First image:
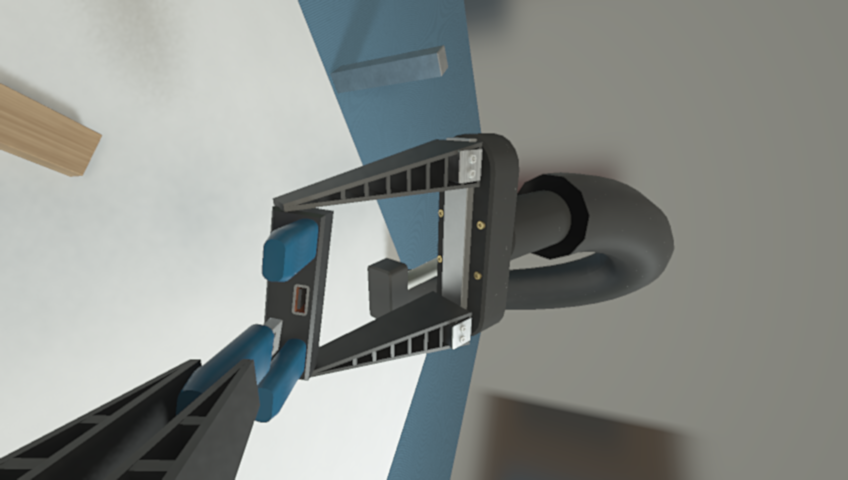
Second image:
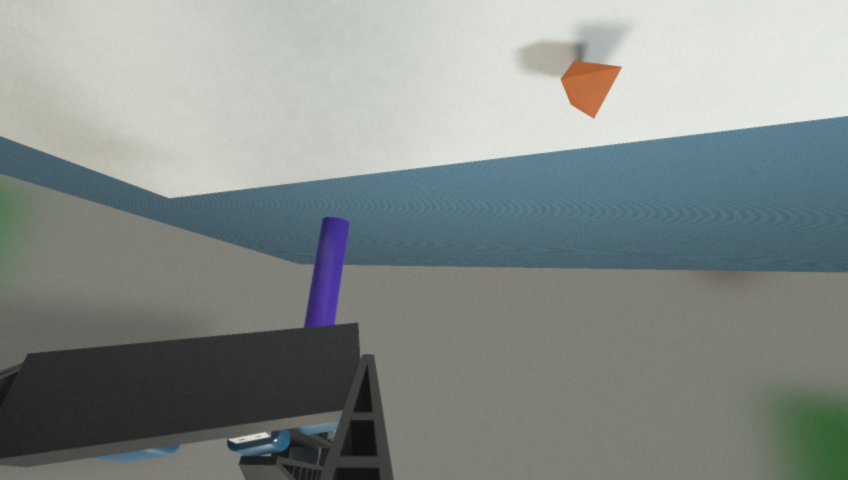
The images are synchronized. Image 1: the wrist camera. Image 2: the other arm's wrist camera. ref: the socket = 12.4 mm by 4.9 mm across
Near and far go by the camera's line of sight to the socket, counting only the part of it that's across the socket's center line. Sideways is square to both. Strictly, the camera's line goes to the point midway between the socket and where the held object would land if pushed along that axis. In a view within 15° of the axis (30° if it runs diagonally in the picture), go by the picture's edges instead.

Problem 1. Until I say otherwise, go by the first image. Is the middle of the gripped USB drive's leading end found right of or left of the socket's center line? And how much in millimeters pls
0.2 mm left

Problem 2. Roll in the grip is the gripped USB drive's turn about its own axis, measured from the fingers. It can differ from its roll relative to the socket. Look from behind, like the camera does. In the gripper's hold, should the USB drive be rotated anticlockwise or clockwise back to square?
It should be rotated anticlockwise by 13 degrees.

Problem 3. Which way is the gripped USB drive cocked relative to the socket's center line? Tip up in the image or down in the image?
Down

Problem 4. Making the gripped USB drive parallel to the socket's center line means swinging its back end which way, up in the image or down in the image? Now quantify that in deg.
2° down

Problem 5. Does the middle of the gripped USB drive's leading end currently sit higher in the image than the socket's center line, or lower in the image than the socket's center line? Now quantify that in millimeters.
1.8 mm lower

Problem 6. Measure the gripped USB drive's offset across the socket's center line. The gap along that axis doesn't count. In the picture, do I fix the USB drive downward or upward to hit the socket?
Fix it upward in the picture.

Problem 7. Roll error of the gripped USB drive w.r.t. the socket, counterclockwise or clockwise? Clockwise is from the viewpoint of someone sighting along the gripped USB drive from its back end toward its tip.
Clockwise
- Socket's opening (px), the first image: (300, 300)
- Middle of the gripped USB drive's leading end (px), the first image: (274, 333)
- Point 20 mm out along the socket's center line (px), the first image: (283, 319)
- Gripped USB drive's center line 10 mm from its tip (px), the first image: (261, 346)
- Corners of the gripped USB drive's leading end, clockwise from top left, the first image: (270, 317), (282, 319), (278, 349), (266, 347)
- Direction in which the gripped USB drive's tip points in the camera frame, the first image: [0.02, -0.17, 0.99]
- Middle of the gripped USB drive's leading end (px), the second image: (246, 428)
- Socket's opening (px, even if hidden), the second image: (213, 414)
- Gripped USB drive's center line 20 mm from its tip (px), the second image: (258, 436)
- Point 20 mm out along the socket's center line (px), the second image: (234, 425)
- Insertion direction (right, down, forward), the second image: [0.13, -0.59, -0.79]
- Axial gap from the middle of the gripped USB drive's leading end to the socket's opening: 28.0 mm
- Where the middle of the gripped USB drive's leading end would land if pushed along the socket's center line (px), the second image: (220, 413)
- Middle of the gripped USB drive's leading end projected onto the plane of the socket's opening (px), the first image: (300, 303)
